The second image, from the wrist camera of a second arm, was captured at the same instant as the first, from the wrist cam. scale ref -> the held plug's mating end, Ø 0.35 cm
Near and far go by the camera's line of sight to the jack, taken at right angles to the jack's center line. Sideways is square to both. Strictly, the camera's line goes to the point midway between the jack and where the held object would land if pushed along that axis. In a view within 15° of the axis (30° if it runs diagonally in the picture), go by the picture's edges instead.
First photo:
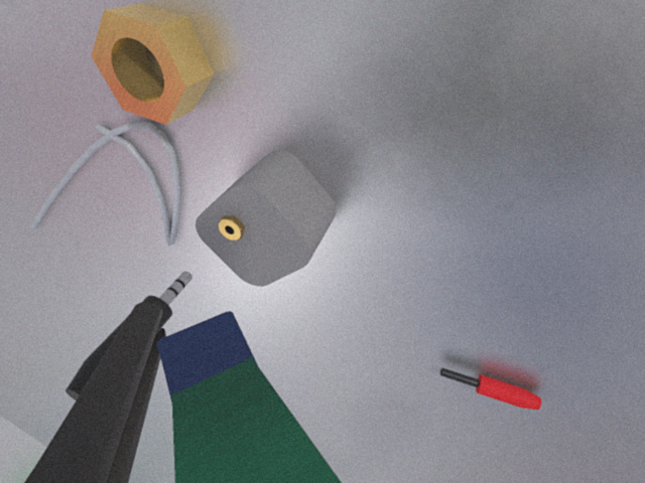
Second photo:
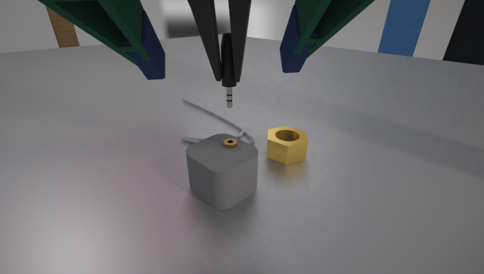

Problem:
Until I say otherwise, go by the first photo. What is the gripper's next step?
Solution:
It's lined up and straight, so guide it straight in.
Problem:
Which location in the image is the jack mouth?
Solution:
(229, 230)
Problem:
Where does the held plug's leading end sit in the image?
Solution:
(188, 274)
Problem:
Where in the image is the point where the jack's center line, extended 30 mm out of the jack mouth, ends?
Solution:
(177, 286)
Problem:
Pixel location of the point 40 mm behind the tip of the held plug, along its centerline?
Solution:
(86, 386)
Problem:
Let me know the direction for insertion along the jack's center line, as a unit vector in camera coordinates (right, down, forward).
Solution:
[0.33, -0.59, 0.74]
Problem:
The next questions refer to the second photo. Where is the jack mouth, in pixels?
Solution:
(230, 141)
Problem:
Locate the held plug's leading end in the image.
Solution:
(229, 107)
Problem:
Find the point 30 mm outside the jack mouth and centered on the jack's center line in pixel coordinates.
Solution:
(229, 98)
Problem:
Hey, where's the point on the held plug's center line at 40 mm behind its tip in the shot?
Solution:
(228, 38)
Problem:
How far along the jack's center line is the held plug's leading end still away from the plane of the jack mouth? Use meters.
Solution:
0.0245 m
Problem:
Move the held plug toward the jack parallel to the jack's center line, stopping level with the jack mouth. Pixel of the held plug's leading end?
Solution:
(230, 141)
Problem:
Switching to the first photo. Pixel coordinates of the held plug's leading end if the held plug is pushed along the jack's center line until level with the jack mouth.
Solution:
(229, 229)
